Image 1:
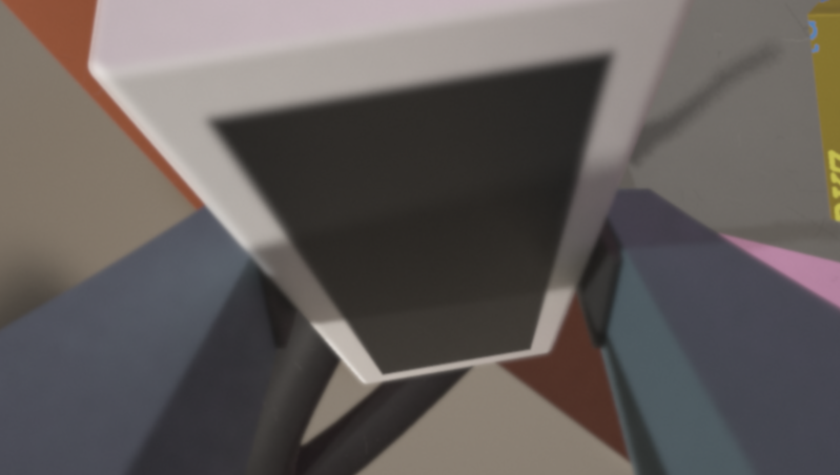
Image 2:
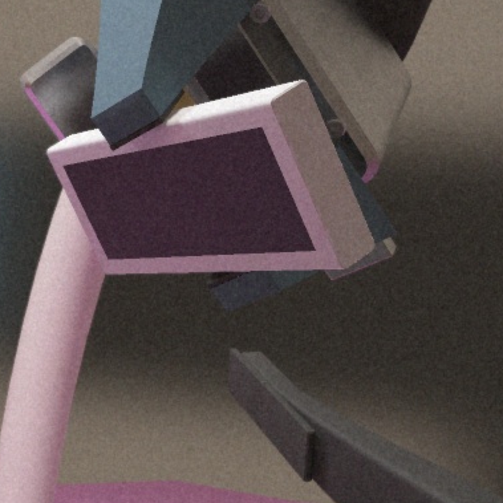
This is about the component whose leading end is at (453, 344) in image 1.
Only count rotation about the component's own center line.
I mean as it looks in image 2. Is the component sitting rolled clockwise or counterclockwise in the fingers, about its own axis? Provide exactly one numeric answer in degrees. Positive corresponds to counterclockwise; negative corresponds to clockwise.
-9
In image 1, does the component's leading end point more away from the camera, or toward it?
Away
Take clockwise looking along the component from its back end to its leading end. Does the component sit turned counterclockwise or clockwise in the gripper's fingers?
Counterclockwise
